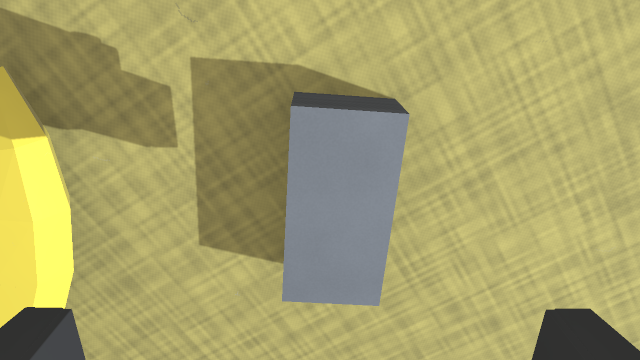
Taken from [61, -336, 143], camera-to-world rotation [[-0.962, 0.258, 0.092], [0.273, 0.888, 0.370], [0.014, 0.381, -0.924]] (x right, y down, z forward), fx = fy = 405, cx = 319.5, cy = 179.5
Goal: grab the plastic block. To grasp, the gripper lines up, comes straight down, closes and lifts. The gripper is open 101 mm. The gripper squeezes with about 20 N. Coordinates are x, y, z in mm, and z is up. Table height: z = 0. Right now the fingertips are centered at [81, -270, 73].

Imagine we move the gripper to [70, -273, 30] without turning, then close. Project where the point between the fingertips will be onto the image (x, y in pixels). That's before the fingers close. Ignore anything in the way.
[341, 227]

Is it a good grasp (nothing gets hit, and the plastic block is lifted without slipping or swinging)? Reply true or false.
false

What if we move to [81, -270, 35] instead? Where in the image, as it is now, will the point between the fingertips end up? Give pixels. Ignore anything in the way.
[311, 252]

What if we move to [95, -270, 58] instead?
[257, 313]
